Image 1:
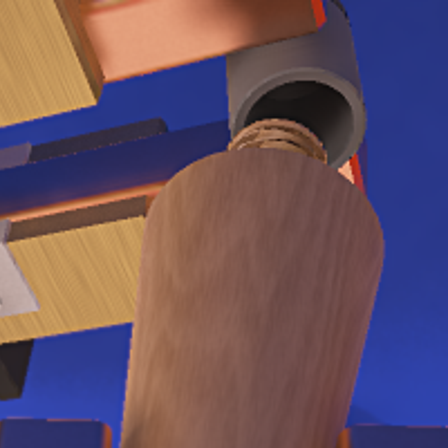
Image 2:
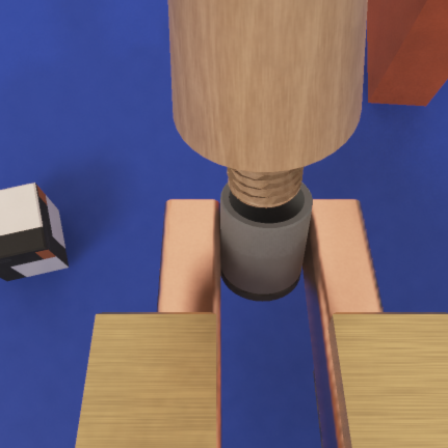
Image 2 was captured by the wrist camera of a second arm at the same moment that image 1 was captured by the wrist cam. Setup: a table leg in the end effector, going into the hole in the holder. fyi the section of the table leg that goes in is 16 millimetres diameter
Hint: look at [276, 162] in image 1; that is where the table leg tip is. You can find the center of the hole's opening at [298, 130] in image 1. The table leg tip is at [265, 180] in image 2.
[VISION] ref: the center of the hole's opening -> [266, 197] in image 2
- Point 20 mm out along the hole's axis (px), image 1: [308, 213]
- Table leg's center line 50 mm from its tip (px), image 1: [236, 399]
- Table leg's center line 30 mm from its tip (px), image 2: [265, 61]
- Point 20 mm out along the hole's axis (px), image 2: [273, 122]
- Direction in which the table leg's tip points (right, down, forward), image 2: [0.07, 0.57, 0.82]
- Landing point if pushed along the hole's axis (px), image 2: [262, 208]
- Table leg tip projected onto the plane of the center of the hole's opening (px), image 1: [273, 131]
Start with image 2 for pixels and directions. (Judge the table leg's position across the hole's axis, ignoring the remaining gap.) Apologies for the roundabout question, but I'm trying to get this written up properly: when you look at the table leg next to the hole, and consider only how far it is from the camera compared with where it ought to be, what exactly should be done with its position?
Move it farther from the camera
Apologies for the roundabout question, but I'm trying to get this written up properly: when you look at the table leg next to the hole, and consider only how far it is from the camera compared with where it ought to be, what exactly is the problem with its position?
It's too close to the camera
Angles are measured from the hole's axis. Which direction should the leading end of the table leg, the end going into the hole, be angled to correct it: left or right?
left
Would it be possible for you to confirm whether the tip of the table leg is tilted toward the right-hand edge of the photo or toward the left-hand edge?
It is tilted toward the right-hand edge.
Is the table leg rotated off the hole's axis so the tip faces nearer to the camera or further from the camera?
Further
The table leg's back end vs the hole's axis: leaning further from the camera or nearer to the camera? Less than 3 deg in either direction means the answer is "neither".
Nearer
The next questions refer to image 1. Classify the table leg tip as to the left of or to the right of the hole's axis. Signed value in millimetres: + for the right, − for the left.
-3.8
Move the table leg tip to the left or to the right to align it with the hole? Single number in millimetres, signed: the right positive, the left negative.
3.8
